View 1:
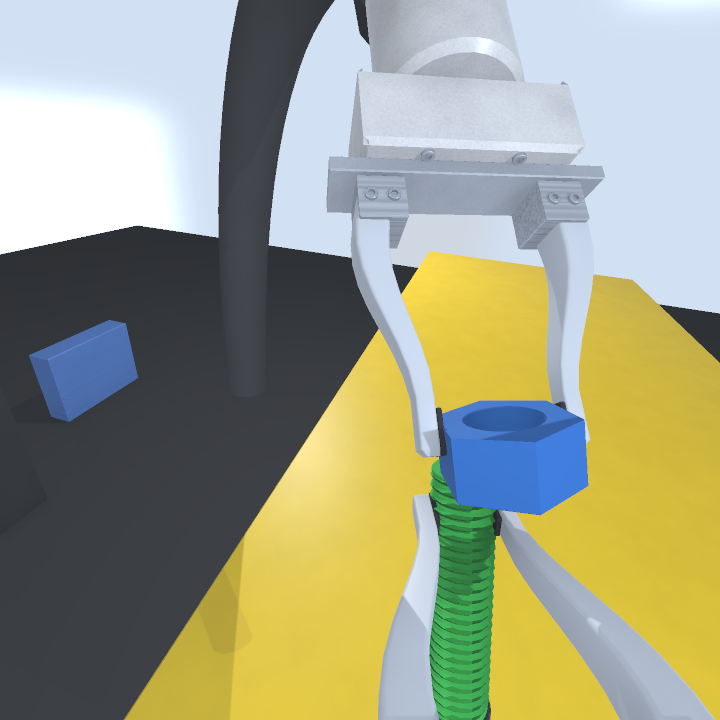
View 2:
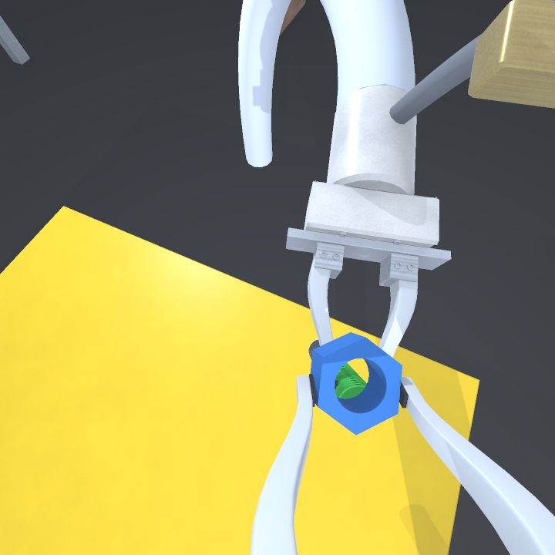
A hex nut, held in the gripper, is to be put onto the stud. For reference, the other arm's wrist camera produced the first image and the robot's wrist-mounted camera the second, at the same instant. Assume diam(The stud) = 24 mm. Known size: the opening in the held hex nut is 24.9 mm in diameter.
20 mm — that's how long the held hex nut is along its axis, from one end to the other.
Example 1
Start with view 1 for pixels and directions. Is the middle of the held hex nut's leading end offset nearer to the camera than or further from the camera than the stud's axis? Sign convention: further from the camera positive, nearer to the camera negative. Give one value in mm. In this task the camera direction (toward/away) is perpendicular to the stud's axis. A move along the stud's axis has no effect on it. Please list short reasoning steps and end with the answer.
View 1: leading end at [508, 479], stud at [464, 467]
View 2: leading end at [346, 374], stud at [359, 407]
Let g be the gap along the axis, d the offset away from view 1's camera, and s the offset to the right in view 1
s ≈ 14.4 mm
In view 1 it looks -2.3 mm out along the axis: 0.93 g + 0.37 d - 0.02 s = -2.3
In view 2 it looks 4.1 mm across the axis (right is positive): -0.87 d - 0.49 s = 4.1
Solving: g = 2.9 mm, d = -12.8 mm
=> -12.8
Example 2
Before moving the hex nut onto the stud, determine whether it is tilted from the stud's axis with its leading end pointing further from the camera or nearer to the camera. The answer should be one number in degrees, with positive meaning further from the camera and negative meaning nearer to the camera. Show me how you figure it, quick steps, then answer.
If it were straight, the hex nut would be seen about 68° from end-on
It's seen about 64° from end-on
Its tail end leans 68 - 64 = 4° nearer to the camera, so its leading end points further from the camera
=> 4
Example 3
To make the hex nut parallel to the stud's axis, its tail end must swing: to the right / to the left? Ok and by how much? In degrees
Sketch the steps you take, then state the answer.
Leading end at [508, 479]
20 mm back along its center line: [503, 418]
If it were straight, that would be at [511, 418]
The difference has a component of 8.3 px to the left
At about 3.42 px/mm, that's 8.3 / 3.42 = 2.4 mm
Its tail end leans asin(2.4 / 20) = 7° that way, so its leading end points to the right
=> 7° right
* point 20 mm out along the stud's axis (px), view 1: [465, 413]
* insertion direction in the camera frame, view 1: [0.00, 0.99, 0.12]
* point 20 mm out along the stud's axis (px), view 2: [369, 422]
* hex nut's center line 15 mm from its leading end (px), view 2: [356, 382]
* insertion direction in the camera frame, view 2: [0.02, 0.06, 1.00]
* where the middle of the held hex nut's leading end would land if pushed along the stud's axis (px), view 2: [344, 373]
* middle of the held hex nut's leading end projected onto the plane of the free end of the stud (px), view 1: [507, 487]
